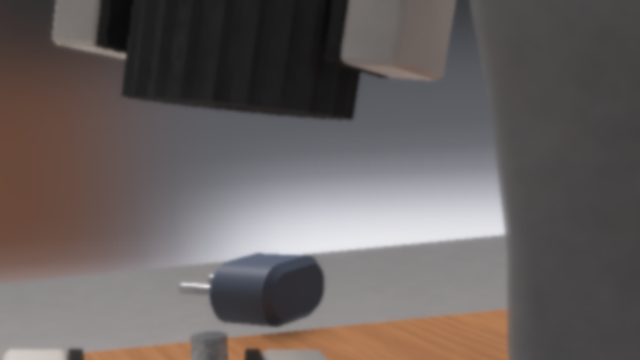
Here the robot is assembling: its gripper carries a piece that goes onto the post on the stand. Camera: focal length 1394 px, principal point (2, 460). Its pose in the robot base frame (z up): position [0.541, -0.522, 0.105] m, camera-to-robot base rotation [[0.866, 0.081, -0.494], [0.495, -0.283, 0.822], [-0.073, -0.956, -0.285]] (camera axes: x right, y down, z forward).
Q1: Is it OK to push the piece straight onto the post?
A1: Not yet. Tilt the piece's tail end 9° left and 5° closer to the camera, pivoting on its leading end. Shift the piece 5 mm left and 7 mm closer to the camera. Then guide it straight on.
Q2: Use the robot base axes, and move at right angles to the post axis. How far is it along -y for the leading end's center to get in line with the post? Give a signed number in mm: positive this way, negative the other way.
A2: 8
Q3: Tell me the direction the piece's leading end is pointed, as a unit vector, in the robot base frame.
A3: [-0.12, -0.14, -0.98]
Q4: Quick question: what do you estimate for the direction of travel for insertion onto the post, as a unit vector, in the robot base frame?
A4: [0.00, 0.00, -1.00]
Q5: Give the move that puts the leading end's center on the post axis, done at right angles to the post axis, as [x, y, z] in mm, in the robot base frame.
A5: [-1.5, -8.4, 0.0]
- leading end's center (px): (235, 107)
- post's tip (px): (208, 335)
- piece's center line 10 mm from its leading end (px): (246, 31)
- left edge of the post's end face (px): (190, 336)
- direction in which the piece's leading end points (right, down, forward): [-0.10, 0.97, 0.23]
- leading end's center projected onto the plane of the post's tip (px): (241, 323)
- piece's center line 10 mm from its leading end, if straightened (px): (233, 31)
